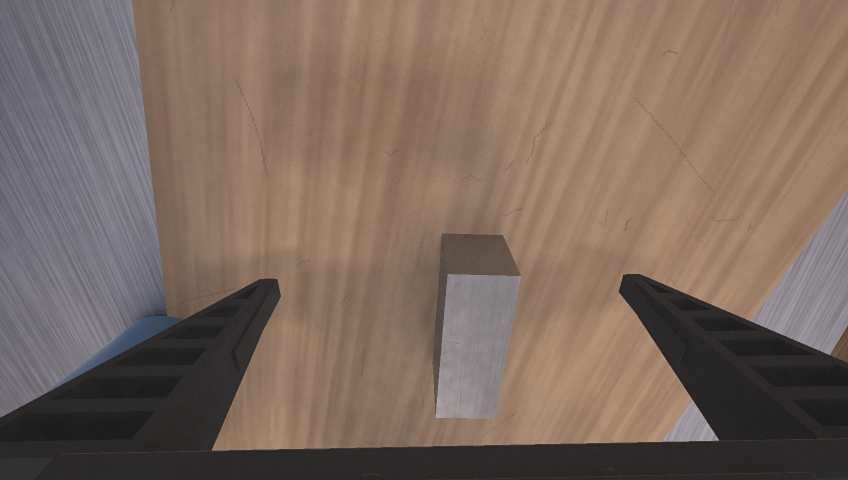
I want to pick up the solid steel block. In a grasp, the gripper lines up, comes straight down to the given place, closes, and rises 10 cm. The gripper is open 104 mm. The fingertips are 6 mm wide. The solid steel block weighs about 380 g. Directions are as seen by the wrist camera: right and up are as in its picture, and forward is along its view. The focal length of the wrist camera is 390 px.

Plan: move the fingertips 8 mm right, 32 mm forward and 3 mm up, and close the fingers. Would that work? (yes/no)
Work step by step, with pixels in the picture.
Open fingertips: [331, 269] and [599, 266]
Their height above the table: 7 mm
Way in: clear.
The fingers overlap it by 23 mm from their tips.
Width at the pads: 23 mm
Once gripped, the pads press on it head-on.
Weight: about 380 g
Center of mass: [468, 327], 23 mm horizontally from the middle of where it's gripped
The pads can hold that.
Answer: yes
